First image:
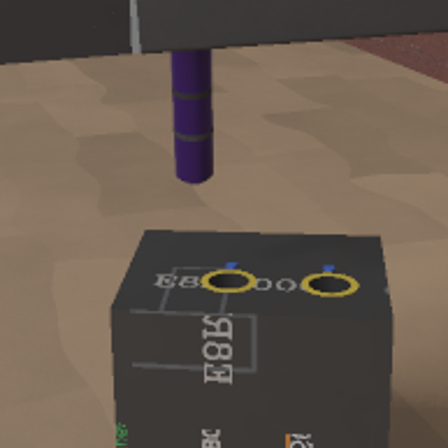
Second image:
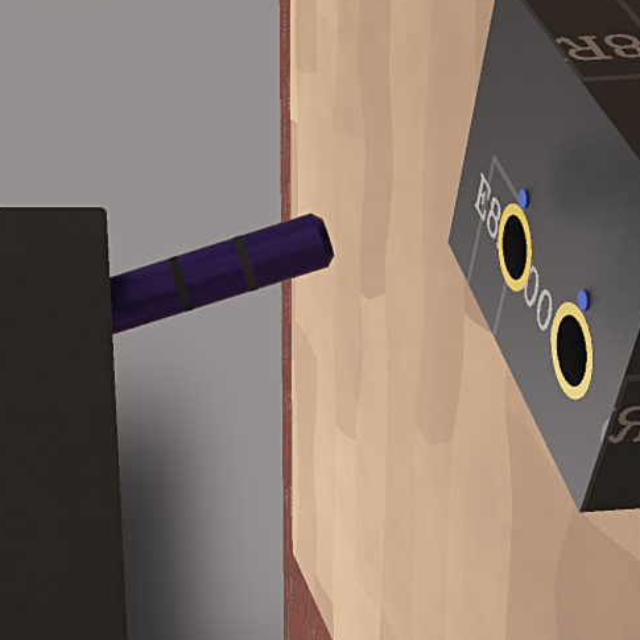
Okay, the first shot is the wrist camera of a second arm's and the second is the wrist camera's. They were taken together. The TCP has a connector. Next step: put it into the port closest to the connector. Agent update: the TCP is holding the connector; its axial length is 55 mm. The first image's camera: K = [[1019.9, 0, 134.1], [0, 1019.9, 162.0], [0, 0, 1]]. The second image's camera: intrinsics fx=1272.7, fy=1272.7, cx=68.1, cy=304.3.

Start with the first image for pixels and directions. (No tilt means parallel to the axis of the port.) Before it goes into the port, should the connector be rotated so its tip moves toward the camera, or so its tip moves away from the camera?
It should be rotated so its tip moves toward the camera.
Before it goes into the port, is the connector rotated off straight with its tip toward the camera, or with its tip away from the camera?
It's rotated with its tip away from the camera.
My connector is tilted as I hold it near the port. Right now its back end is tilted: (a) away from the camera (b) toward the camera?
b
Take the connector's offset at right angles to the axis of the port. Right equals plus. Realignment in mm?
5.4 mm
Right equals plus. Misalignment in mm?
-5.4 mm
